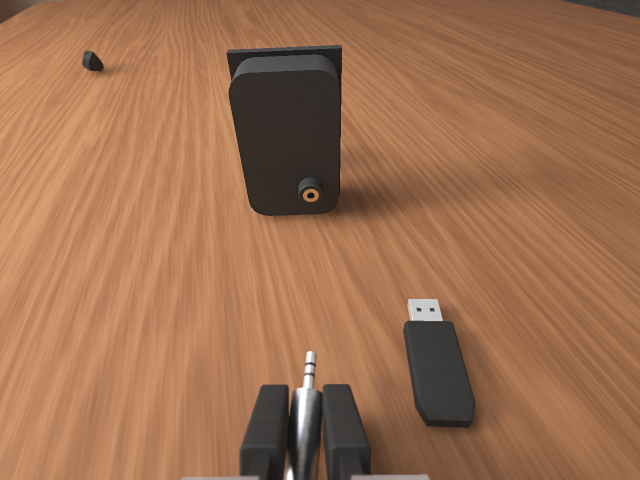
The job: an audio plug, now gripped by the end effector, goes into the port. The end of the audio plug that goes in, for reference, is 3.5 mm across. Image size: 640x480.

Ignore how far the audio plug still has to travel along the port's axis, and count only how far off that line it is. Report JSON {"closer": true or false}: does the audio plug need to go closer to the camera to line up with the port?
{"closer": true}

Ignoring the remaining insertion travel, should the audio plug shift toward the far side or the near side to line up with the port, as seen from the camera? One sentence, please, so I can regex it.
It should shift toward the near side.

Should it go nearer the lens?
Yes

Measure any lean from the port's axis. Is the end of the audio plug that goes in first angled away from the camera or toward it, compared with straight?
toward

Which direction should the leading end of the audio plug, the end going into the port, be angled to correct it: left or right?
left

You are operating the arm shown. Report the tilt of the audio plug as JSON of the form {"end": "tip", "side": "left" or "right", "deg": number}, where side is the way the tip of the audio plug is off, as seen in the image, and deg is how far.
{"end": "tip", "side": "right", "deg": 6}

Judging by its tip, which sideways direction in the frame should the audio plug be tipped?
Left
